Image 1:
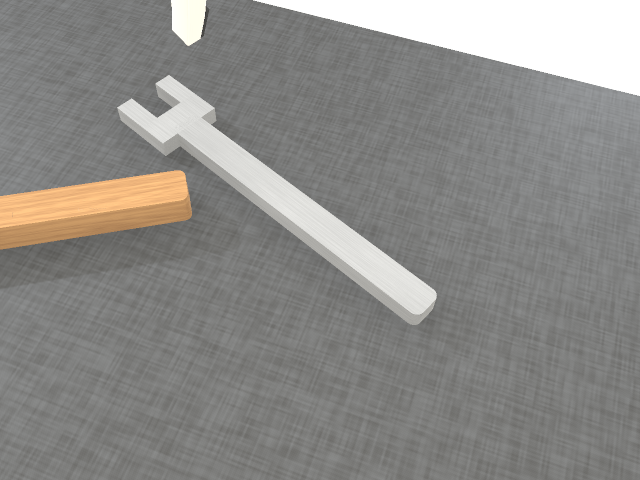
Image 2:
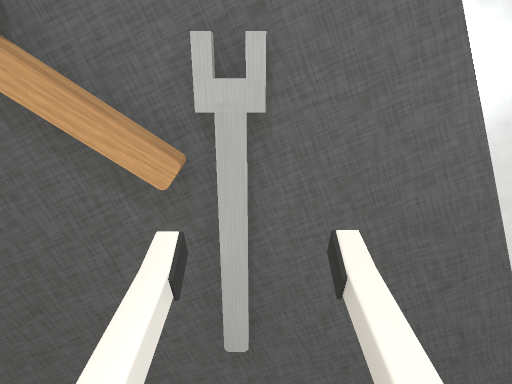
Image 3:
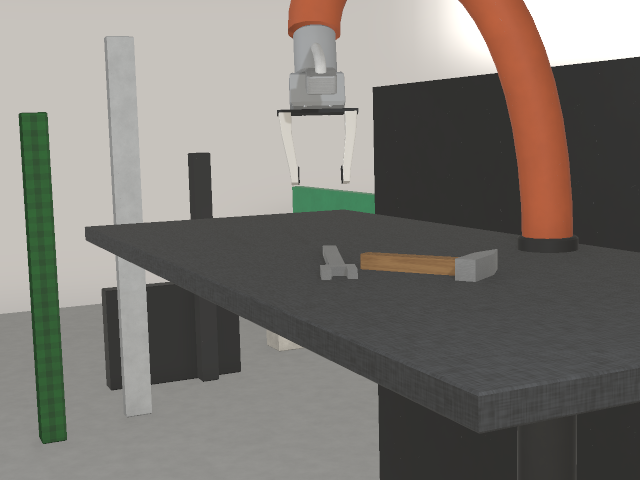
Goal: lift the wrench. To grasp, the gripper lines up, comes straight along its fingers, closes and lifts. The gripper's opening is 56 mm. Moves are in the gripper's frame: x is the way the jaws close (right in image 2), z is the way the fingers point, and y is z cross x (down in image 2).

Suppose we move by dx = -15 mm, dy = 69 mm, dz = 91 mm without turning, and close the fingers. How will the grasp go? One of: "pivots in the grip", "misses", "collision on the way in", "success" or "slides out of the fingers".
success

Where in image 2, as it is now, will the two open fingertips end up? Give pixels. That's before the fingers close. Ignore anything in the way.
(198, 210) and (275, 209)

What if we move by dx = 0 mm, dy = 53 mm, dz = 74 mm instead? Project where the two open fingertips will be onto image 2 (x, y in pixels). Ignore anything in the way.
(215, 211) and (299, 210)

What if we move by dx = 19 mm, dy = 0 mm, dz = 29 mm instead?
(236, 194) and (359, 193)

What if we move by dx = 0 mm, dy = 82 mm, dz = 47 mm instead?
(215, 270) and (300, 269)
